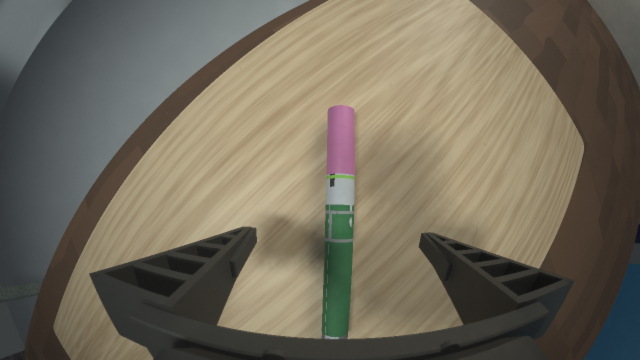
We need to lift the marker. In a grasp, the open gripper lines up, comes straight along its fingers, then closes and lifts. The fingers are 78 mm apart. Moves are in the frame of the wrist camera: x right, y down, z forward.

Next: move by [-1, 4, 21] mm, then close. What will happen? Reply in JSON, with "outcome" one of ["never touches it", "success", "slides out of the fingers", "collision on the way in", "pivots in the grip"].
{"outcome": "success"}
